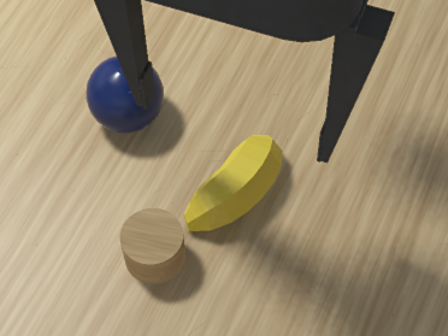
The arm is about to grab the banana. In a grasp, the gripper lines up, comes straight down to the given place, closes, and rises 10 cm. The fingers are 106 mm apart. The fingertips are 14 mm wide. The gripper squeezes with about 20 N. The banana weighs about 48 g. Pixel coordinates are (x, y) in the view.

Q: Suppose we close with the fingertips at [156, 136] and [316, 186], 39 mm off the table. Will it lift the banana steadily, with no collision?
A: No.
